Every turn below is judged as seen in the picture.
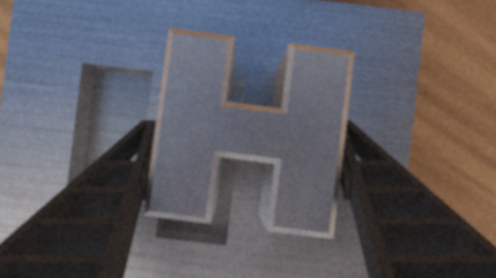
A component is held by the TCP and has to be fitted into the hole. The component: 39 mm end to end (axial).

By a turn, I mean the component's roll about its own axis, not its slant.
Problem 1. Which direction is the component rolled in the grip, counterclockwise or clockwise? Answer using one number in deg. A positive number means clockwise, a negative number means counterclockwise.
7.2

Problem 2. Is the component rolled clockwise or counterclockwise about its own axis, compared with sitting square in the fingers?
clockwise
